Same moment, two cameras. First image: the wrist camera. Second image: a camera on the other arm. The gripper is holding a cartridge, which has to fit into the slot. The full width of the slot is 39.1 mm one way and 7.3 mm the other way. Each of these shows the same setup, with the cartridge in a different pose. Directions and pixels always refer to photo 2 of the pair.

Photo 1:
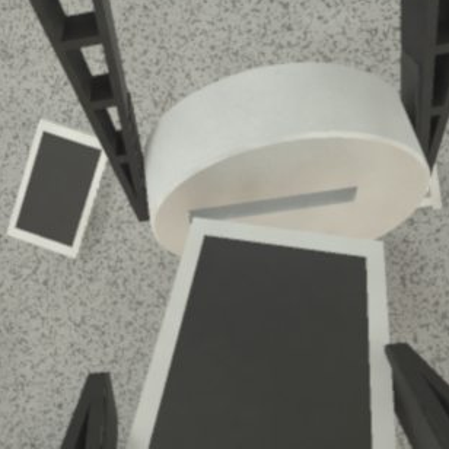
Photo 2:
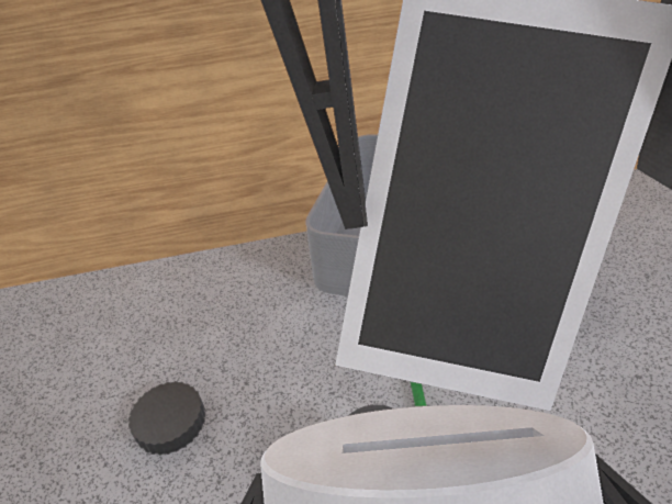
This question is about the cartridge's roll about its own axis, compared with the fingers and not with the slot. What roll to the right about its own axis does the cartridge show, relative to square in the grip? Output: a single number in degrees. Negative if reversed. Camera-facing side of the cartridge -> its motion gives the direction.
-3

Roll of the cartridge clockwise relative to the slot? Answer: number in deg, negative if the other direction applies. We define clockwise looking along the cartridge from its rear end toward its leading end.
3

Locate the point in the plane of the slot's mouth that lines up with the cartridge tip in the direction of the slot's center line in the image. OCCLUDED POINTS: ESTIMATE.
(449, 453)

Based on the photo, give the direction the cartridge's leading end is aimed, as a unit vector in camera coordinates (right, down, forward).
[-0.16, 0.94, 0.30]

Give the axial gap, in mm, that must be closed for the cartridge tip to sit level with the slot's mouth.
13 mm

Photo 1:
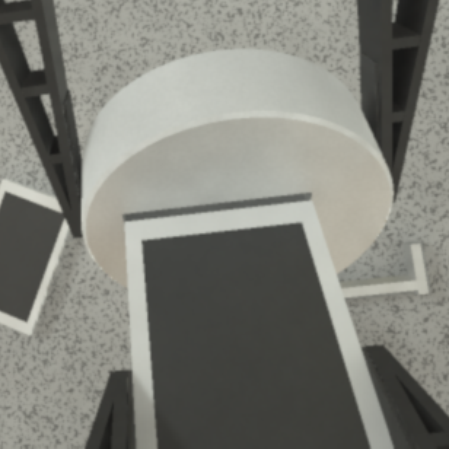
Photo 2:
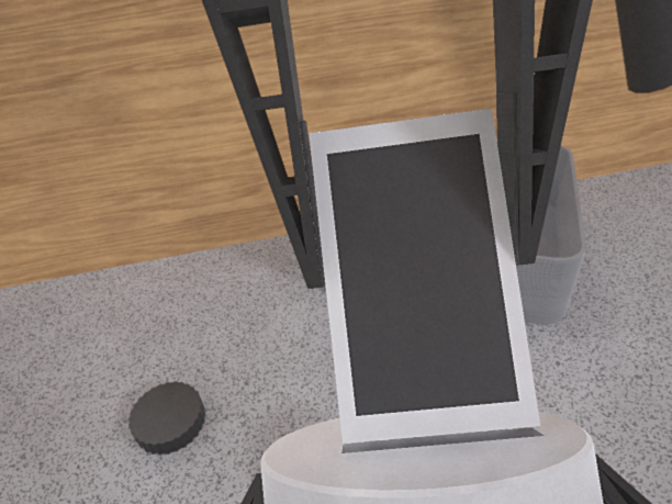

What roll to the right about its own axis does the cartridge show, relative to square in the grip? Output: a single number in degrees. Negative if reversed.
0

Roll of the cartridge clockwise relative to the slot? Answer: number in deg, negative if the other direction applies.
0

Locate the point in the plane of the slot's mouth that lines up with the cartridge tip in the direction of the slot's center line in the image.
(438, 440)

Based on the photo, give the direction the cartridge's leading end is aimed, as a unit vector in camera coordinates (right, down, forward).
[0.11, 0.99, -0.12]

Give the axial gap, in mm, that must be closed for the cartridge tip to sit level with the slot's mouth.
2 mm

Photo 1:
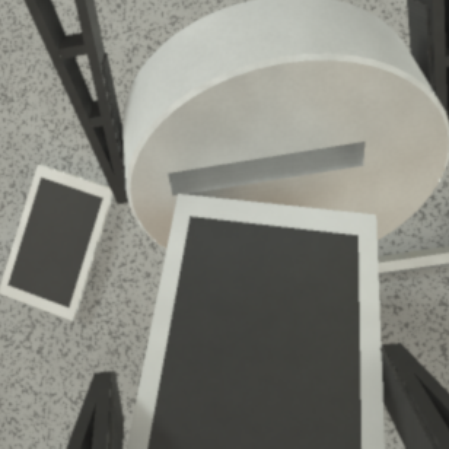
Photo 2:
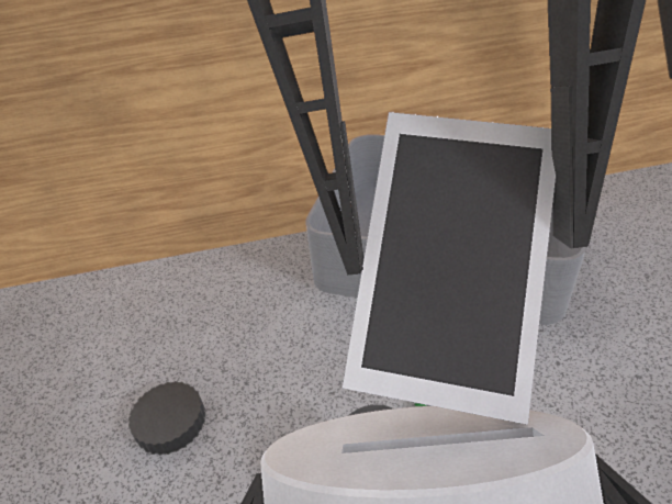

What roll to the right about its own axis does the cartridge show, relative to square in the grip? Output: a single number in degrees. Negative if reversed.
1

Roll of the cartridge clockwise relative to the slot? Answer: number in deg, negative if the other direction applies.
3

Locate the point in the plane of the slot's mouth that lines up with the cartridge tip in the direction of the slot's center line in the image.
(434, 432)

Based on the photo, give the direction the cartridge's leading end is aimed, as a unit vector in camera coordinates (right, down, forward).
[-0.18, 0.97, -0.15]

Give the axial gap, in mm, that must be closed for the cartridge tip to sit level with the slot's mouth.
6 mm
